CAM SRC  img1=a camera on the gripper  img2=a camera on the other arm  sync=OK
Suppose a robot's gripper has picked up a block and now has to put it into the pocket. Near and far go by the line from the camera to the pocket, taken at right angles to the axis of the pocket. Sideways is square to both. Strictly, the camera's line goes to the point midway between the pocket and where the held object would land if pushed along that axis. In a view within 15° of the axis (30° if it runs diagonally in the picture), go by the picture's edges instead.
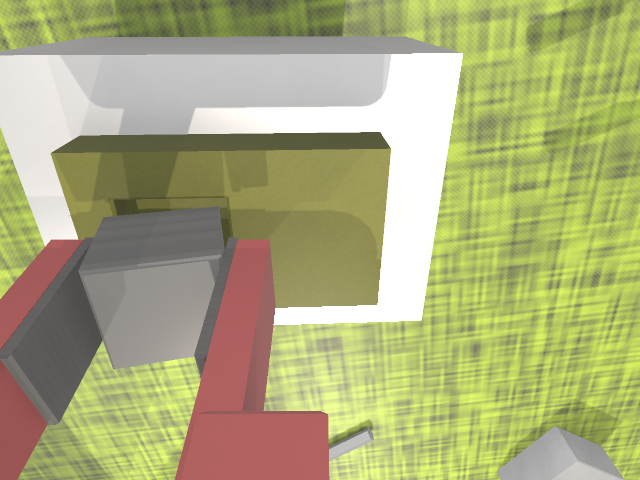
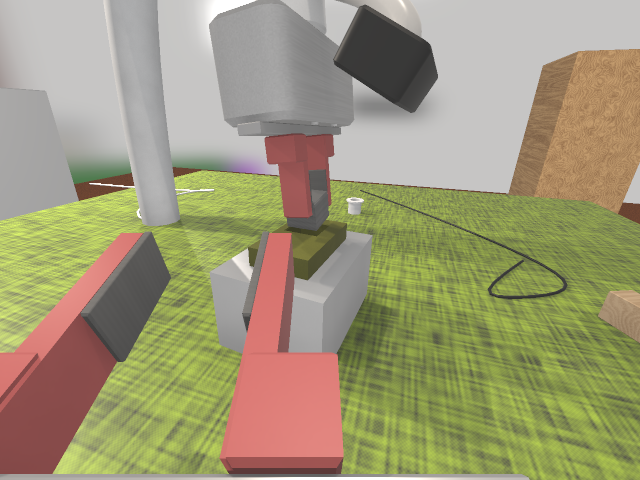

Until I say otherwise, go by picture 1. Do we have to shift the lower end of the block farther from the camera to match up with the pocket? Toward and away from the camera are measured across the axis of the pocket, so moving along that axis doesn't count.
yes
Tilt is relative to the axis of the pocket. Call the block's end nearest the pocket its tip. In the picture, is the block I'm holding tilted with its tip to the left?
Yes
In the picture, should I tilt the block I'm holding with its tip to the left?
No
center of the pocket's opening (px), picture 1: [178, 248]
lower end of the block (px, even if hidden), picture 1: [172, 256]
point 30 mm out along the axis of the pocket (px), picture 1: [137, 331]
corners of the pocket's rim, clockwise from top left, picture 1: [112, 201], [225, 199], [236, 289], [136, 292]
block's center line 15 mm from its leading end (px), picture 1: [167, 295]
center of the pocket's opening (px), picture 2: [307, 227]
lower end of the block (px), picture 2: [308, 221]
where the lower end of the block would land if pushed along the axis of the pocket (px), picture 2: [308, 227]
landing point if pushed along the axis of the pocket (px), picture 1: [177, 245]
